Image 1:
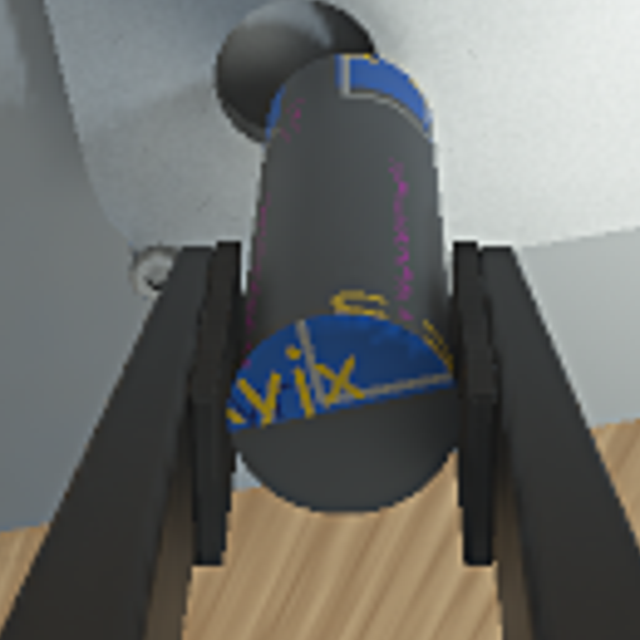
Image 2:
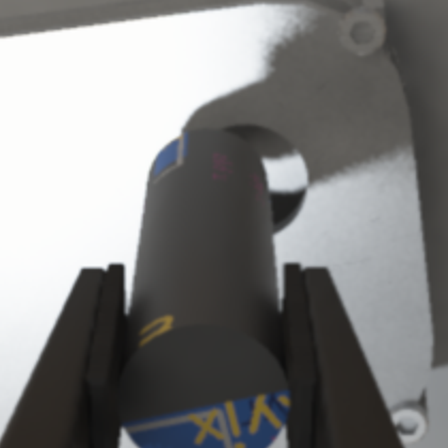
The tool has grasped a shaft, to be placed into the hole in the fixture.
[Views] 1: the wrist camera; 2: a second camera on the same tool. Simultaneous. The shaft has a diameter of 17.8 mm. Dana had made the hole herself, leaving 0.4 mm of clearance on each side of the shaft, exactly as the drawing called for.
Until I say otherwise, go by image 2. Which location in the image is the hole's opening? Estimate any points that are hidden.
(246, 183)
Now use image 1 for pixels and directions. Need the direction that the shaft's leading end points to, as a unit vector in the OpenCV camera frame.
[0.00, -0.40, 0.92]
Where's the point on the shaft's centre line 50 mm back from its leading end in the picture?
(345, 355)
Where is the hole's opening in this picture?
(298, 76)
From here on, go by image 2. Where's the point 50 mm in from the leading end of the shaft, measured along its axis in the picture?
(203, 354)
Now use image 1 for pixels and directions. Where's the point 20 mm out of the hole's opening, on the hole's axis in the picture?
(309, 153)
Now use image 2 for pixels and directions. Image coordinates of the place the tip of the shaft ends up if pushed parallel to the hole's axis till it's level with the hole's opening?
(213, 166)
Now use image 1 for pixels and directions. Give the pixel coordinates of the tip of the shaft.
(350, 131)
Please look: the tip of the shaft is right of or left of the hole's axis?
right
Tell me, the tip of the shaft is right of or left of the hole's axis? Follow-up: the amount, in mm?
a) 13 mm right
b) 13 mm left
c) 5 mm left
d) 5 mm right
d
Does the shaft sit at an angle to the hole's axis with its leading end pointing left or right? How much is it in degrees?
right, 5°
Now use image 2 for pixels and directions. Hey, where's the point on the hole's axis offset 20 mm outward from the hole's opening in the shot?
(236, 228)
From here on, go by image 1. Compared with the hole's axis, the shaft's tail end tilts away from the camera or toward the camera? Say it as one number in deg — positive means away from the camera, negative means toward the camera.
-4
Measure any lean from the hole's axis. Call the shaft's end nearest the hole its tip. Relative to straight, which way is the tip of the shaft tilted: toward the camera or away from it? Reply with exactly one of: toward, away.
away
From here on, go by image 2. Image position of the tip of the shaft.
(207, 186)
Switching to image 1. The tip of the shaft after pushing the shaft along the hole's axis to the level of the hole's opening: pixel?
(343, 95)
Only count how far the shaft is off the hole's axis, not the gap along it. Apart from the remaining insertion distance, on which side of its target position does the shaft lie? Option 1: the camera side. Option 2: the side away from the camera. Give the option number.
2
